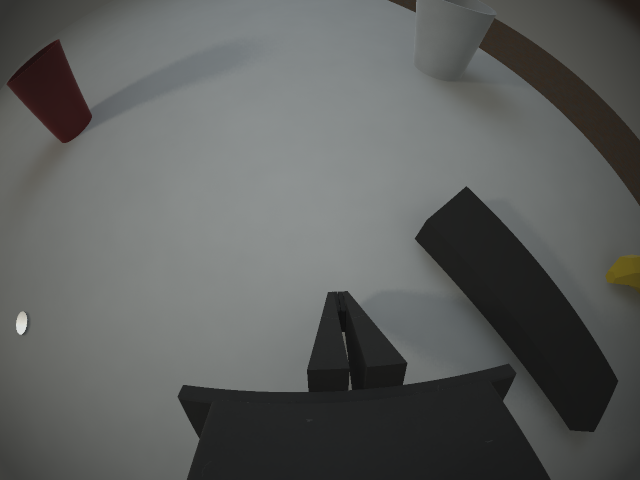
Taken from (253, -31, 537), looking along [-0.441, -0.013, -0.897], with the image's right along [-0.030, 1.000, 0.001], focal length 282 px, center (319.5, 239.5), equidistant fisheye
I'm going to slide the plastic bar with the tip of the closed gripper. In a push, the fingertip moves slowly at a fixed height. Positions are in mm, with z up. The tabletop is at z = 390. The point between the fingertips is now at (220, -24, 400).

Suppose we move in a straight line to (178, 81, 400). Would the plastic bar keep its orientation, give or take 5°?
No

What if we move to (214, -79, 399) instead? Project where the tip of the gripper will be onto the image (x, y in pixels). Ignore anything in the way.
(231, 286)

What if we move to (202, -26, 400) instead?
(333, 268)
